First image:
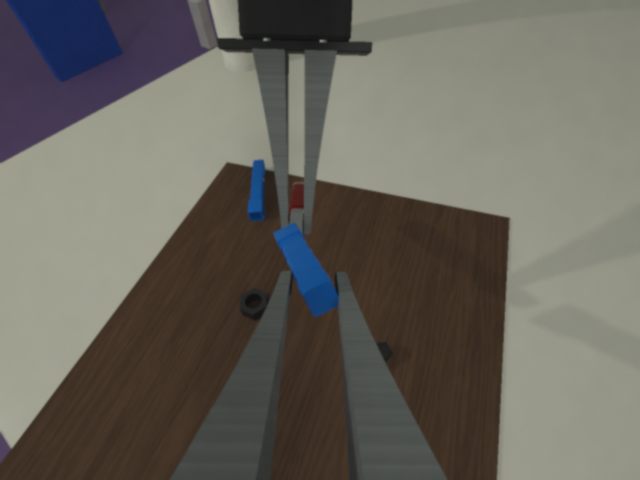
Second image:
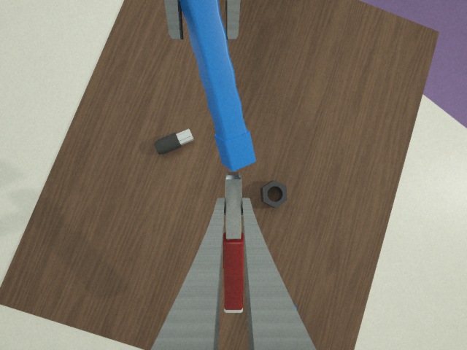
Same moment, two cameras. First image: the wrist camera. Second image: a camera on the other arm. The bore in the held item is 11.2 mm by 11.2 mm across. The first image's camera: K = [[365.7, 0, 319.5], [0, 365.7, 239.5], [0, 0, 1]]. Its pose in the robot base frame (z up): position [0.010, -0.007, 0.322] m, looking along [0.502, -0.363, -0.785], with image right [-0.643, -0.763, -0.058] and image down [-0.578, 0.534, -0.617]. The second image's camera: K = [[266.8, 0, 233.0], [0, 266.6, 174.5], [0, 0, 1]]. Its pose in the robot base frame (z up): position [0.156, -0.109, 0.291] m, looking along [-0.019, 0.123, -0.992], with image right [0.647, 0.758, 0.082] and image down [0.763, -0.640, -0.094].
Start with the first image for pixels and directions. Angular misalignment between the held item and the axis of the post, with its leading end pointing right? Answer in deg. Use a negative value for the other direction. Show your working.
Leading end at [289, 237]
50 mm back along its center line: [303, 263]
If it were straight, that would be at [282, 276]
The difference has a component of 18.3 px right
At about 1.8 px/mm, that's 18.3 / 1.8 = 10.2 mm
Its rear end leans asin(10.2 / 50) = 12° that way, so its leading end points left
So: -12
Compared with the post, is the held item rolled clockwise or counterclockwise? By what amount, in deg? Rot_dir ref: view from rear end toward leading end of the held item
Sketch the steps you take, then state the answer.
Across its leading end, its midline runs from [278, 243] to [300, 232]
Matched to the post, that would run from [277, 238] to [301, 237]
So it's rolled about 24° counterclockwise
So: 24 degrees counterclockwise
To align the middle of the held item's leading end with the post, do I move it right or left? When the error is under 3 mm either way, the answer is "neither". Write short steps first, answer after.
Leading end at [289, 237], post at [294, 238]
Gap along the axis ≈ 9.0 mm
Pushed straight on, it lands at [290, 232]
Its miss has a component of 5.4 px left
Scale that way ≈ 1.42 px/mm
Offset = 5.4 / 1.42 = 3.8 mm
So: right
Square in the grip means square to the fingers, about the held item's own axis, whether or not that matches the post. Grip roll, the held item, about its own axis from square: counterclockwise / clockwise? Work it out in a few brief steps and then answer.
Across its leading end, its midline runs from [278, 243] to [300, 232]
Square in the fingers, that would run from [277, 238] to [301, 237]
So it's rolled about 25° counterclockwise
So: counterclockwise
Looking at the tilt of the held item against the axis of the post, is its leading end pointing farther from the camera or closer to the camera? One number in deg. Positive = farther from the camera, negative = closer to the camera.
10
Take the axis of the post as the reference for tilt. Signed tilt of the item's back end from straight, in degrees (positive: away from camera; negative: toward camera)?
-10°
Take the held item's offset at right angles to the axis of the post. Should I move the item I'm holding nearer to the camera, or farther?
I should move it farther.
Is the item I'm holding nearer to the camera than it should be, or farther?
It's nearer than it should be.
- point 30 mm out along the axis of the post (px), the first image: [291, 258]
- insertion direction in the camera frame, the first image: [-0.01, -0.44, 0.90]
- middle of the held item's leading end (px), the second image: [238, 162]
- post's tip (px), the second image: [233, 173]
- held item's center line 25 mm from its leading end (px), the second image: [229, 124]
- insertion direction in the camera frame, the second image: [0.00, 0.94, 0.35]
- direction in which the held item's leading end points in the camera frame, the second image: [0.23, 0.85, 0.48]
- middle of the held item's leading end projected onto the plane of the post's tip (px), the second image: [238, 176]
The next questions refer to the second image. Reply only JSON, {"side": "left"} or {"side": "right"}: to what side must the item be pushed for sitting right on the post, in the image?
{"side": "left"}
